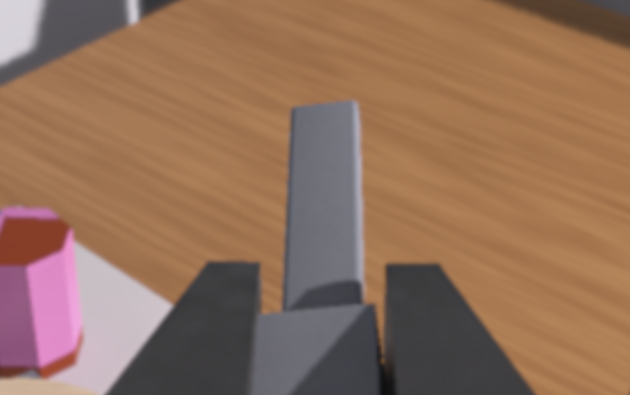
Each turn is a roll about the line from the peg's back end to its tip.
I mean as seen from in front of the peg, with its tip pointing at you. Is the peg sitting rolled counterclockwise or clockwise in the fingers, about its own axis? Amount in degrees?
Clockwise, 8°
